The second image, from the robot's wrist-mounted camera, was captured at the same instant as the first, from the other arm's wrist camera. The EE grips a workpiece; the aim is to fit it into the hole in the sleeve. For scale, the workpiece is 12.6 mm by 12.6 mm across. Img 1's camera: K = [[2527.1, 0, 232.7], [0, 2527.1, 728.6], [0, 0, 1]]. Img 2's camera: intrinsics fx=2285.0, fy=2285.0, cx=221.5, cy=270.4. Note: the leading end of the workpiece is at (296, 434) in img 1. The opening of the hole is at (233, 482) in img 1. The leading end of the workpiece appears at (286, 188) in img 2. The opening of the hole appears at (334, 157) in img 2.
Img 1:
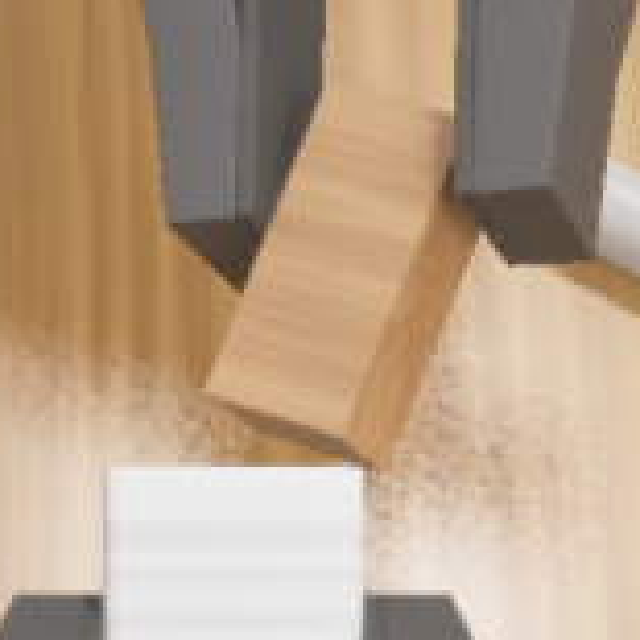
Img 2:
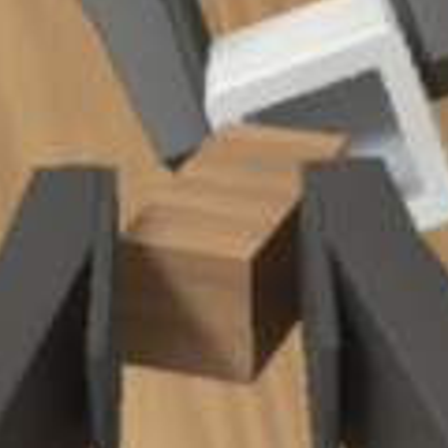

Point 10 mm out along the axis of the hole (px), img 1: (233, 362)
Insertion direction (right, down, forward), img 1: [0.00, 1.00, -0.02]
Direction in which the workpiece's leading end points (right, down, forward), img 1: [-0.37, 0.93, -0.01]
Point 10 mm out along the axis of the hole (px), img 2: (338, 188)
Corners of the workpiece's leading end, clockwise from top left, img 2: (224, 121), (347, 137), (347, 254), (227, 236)
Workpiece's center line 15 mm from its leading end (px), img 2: (232, 253)
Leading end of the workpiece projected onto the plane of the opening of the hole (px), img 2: (285, 175)
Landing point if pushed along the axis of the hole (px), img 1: (296, 482)
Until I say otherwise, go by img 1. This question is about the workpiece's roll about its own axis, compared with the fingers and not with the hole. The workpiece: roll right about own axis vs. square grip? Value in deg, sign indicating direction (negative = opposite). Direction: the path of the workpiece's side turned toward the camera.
0
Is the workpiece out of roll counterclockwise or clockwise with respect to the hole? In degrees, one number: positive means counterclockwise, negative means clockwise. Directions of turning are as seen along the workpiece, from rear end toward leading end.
-21
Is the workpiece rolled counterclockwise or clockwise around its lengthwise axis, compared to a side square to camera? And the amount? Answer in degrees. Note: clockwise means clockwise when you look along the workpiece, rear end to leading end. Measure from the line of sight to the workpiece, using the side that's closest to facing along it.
22° clockwise
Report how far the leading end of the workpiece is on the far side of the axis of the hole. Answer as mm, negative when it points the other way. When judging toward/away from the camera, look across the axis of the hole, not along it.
0
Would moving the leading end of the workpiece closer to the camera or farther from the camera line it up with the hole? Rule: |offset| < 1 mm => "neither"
neither
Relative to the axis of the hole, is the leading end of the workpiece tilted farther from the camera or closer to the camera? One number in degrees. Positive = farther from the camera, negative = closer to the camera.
0
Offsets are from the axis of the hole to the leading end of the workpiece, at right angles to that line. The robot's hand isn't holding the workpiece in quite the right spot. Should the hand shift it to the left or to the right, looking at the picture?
It should shift it to the left.
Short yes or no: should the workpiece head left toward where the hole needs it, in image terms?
Yes
